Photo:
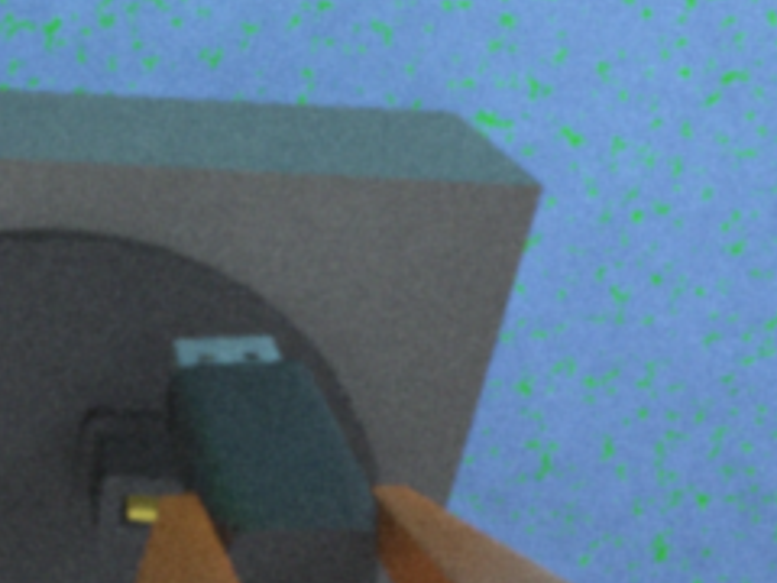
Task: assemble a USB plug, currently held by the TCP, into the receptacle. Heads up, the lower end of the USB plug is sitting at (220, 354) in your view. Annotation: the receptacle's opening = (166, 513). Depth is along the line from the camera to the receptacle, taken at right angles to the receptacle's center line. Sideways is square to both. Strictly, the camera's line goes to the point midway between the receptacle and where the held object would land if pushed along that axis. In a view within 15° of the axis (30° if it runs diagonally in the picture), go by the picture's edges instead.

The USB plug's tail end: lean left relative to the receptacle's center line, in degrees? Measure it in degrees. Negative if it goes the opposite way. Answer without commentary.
0

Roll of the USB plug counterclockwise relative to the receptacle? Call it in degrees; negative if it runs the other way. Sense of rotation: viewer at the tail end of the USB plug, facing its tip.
6

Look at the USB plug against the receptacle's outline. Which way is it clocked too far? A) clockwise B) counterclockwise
B

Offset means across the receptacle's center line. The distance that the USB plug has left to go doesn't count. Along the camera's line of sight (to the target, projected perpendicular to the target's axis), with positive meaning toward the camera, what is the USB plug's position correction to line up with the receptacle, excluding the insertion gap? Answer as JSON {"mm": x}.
{"mm": -22.7}

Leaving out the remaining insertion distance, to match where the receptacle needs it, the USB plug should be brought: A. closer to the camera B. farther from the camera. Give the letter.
B

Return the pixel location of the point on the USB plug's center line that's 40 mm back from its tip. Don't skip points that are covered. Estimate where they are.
(286, 529)

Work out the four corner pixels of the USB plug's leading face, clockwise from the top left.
(171, 339), (271, 335), (268, 368), (170, 372)

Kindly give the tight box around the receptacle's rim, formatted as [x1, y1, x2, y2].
[117, 494, 216, 532]

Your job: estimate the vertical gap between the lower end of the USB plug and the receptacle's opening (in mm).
3.7 mm

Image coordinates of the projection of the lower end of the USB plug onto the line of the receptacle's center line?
(169, 528)

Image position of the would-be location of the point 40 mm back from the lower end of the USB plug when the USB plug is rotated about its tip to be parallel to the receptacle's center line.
(286, 529)

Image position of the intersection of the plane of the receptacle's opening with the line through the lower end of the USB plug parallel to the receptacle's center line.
(215, 341)

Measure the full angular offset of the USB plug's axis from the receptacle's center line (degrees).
0°
